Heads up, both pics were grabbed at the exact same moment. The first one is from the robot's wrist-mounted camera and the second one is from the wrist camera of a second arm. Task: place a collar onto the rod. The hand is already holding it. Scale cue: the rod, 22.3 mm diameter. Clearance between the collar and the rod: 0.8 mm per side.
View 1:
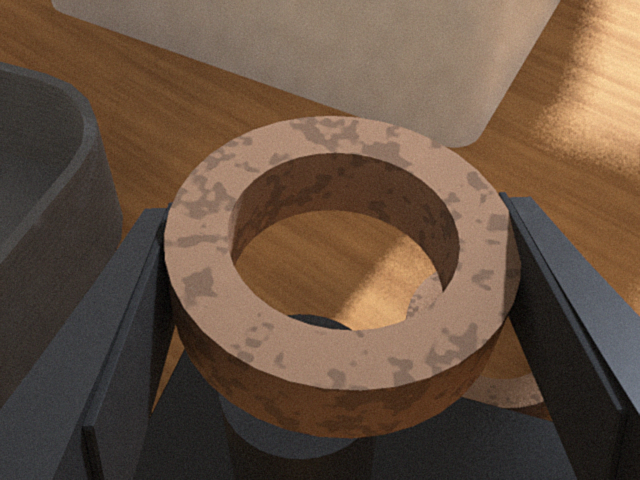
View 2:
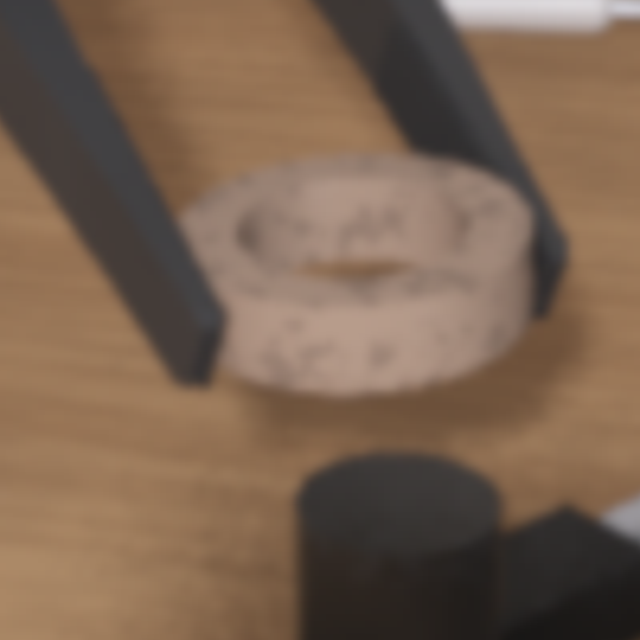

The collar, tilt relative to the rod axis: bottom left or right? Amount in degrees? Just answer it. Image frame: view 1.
left, 2.9 degrees
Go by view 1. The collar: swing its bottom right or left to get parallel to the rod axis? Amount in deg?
right, 2.9 degrees
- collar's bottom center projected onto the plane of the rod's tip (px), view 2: (356, 502)
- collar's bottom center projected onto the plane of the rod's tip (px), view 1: (332, 391)
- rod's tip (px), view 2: (398, 500)
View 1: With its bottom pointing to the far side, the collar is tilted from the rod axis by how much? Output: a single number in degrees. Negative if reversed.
0.0
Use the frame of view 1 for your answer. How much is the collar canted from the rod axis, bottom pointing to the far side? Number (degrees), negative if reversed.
0.0
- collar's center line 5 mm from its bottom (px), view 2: (354, 266)
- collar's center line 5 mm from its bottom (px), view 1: (340, 261)
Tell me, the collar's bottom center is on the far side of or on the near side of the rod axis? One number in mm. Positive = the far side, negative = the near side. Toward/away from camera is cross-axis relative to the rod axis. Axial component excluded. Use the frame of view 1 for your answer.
-1.5
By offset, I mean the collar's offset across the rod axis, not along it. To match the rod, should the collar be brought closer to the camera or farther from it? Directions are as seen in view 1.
Farther
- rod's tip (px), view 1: (300, 381)
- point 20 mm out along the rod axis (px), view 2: (400, 333)
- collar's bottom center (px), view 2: (356, 309)
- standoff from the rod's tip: 23.0 mm
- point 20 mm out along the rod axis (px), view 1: (298, 294)
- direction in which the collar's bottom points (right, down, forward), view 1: [-0.06, 0.65, 0.76]
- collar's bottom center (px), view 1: (337, 289)
